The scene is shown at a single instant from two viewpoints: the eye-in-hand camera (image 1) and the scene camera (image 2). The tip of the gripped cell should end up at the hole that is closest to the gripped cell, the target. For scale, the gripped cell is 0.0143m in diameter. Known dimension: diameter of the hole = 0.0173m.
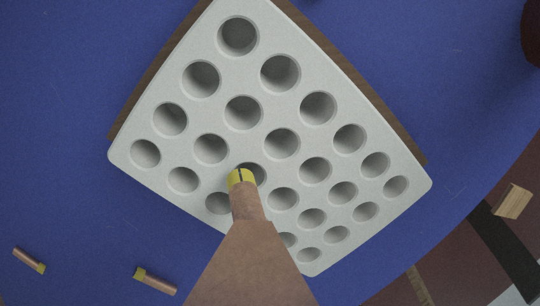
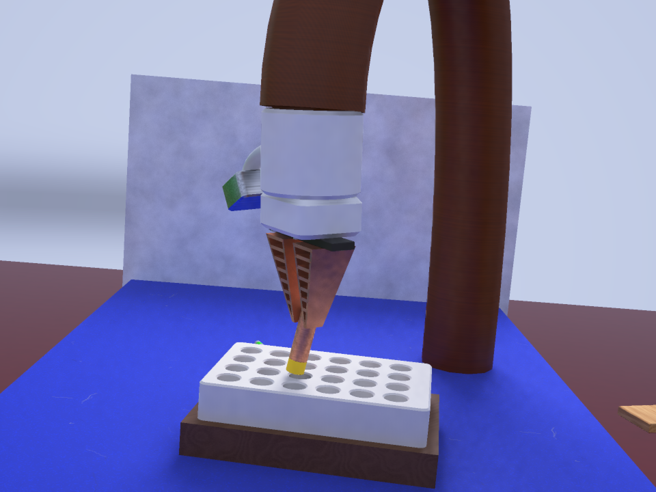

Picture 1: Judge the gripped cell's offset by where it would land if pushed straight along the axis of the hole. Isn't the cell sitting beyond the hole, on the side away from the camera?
No
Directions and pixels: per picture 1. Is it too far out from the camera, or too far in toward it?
Too far in toward the camera, 1.2 mm.
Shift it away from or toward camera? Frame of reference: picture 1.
Away
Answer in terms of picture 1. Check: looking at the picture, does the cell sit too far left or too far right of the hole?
Too far left
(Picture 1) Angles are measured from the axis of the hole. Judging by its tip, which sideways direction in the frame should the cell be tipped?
Right
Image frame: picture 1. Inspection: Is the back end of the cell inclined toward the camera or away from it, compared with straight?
The back end is inclined 5° away from the camera.
